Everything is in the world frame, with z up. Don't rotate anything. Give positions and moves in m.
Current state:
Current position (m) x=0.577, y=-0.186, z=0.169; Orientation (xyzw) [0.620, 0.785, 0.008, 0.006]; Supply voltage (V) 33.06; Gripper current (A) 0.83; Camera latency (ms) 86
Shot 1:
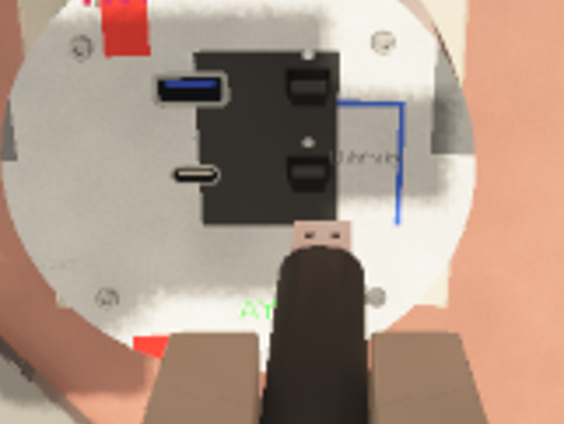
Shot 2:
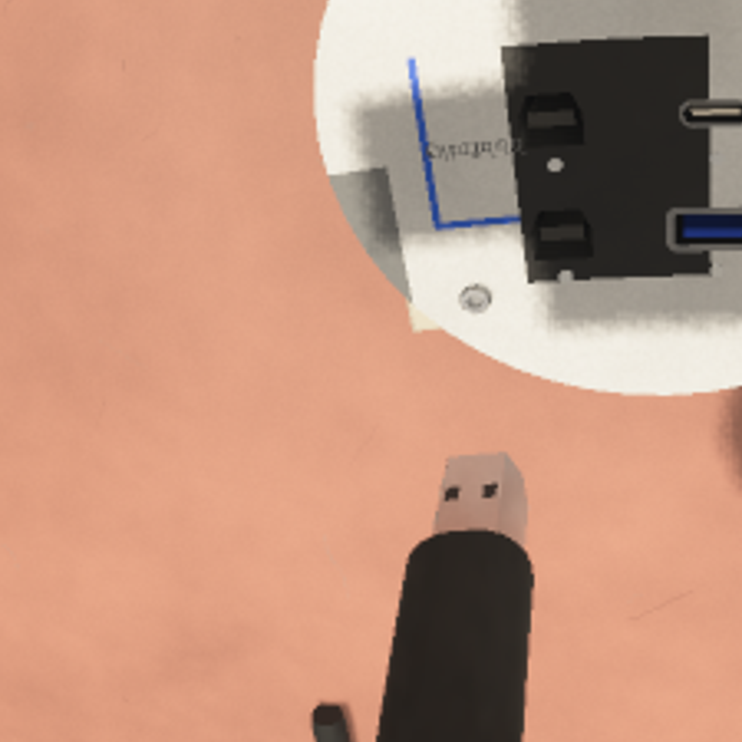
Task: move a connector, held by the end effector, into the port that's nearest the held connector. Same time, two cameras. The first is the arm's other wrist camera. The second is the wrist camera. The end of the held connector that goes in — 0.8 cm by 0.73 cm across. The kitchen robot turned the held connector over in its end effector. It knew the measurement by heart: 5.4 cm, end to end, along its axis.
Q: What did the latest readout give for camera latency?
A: 86 ms

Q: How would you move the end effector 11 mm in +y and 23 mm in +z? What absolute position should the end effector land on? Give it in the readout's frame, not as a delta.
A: x=0.577, y=-0.175, z=0.192
